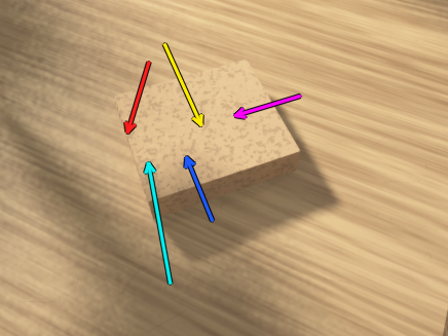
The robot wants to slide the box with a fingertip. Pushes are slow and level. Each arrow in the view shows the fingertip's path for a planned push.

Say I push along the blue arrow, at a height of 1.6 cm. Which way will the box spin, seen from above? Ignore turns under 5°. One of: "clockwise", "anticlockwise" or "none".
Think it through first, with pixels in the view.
The push goes from (212, 220) to (186, 157).
In the view, it goes mostly up.
The center of mass is at (203, 132).
The push's line passes left of the center of mass.
Pushing up, left of the center of mass, turns it clockwise.
Answer: clockwise
